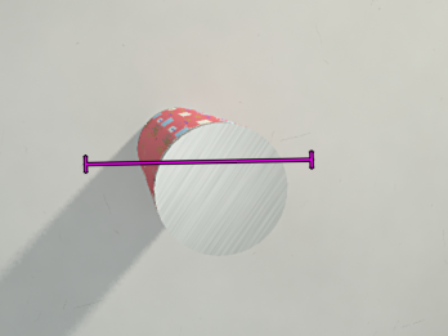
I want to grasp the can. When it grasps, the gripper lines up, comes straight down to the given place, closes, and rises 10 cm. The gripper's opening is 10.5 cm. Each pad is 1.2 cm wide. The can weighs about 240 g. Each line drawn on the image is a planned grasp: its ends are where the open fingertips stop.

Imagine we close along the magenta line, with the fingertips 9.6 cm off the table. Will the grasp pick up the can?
Yes
